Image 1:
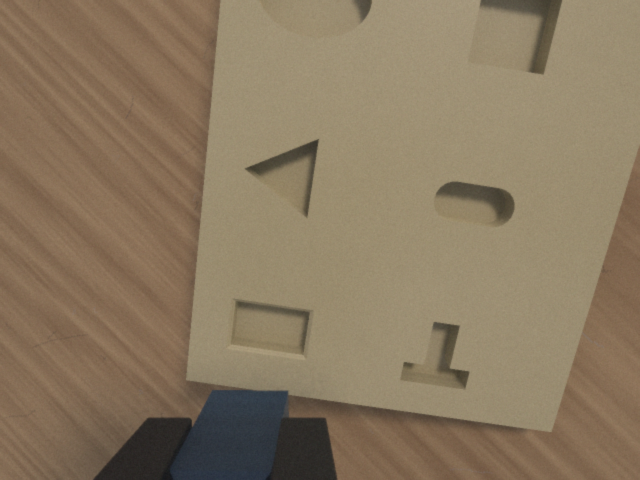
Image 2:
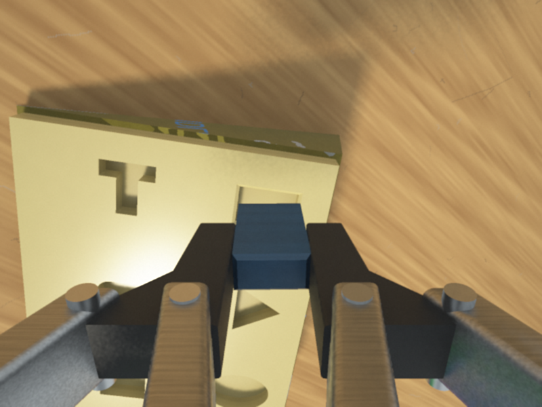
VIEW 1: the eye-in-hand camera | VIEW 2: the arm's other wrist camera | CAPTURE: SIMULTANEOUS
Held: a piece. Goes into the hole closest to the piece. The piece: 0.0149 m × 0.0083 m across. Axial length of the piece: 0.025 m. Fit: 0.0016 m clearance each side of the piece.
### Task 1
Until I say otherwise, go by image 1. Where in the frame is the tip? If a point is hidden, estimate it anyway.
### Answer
x=251, y=407
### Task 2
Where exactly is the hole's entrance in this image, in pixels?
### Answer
x=269, y=329
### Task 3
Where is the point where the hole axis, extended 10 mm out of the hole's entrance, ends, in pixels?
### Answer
x=263, y=348
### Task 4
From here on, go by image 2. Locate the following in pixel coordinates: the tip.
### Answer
x=269, y=217
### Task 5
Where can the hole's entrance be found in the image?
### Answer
x=266, y=209
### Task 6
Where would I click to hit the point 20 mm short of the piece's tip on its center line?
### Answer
x=271, y=260
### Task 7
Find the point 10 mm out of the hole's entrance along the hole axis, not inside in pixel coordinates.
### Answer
x=266, y=222
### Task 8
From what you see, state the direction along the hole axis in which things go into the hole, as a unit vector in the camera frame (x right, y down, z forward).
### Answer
[-0.01, -0.37, 0.93]
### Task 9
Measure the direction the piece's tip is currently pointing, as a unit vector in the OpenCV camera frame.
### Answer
[-0.02, -0.41, 0.91]
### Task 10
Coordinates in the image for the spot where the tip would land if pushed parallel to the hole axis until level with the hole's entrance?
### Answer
x=269, y=187
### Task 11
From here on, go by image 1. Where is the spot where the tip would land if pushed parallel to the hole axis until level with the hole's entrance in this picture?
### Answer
x=267, y=355
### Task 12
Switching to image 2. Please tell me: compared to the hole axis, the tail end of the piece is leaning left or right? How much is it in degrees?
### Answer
right, 1°
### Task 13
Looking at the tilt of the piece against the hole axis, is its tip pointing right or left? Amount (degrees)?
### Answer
left, 1°
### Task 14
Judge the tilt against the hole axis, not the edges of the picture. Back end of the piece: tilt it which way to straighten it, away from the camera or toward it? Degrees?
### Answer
Toward the camera, 2°
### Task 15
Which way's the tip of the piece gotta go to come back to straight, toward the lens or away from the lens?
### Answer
Away
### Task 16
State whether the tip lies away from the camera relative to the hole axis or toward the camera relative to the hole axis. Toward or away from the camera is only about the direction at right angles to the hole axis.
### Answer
toward
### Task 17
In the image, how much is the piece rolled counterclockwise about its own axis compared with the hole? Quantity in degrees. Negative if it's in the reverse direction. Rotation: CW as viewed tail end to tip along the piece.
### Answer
+9
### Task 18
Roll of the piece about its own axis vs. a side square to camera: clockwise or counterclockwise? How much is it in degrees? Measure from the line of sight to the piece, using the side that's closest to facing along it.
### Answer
clockwise, 2°
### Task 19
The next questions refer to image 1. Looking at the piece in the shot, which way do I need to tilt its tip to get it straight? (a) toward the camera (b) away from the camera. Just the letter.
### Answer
a
